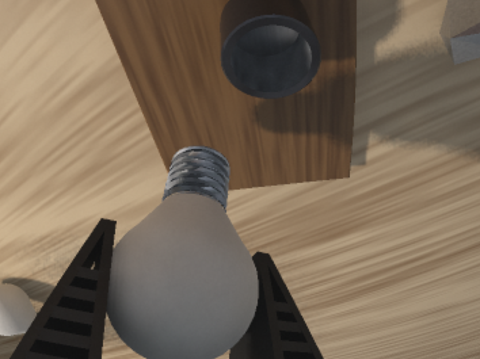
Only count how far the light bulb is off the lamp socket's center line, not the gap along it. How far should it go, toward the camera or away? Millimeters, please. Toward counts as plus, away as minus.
+25.6 mm

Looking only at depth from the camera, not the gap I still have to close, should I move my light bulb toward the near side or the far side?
Toward the near side.

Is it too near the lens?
No

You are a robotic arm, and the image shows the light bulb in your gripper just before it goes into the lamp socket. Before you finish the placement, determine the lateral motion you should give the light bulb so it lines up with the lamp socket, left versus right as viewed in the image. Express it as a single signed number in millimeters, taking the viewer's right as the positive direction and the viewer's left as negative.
+15.6 mm

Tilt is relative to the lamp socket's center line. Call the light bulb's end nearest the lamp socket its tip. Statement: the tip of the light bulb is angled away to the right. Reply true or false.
true

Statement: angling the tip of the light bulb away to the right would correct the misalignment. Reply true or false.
false
